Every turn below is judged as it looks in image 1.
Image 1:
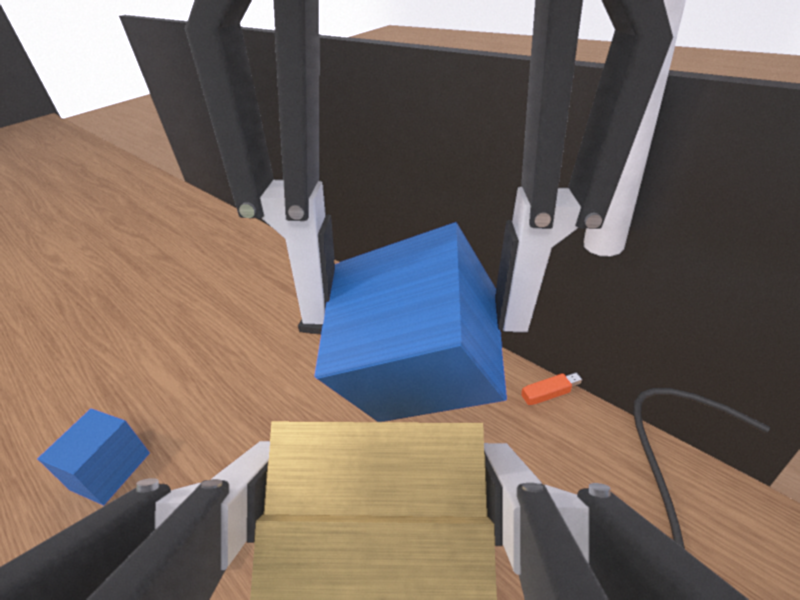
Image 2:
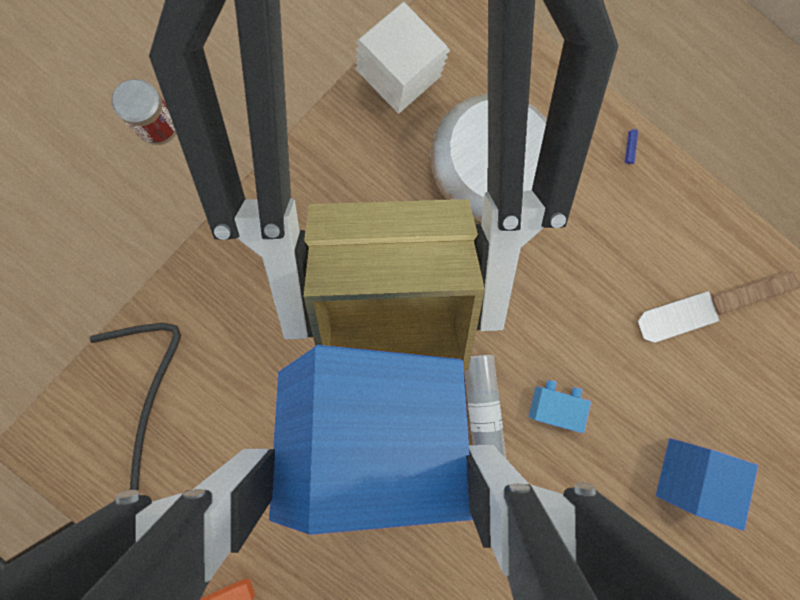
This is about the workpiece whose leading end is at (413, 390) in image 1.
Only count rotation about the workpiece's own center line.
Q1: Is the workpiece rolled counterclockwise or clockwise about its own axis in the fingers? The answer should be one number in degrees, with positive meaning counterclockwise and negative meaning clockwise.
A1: 28
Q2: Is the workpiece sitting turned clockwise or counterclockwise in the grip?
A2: counterclockwise
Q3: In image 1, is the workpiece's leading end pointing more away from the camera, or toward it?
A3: toward
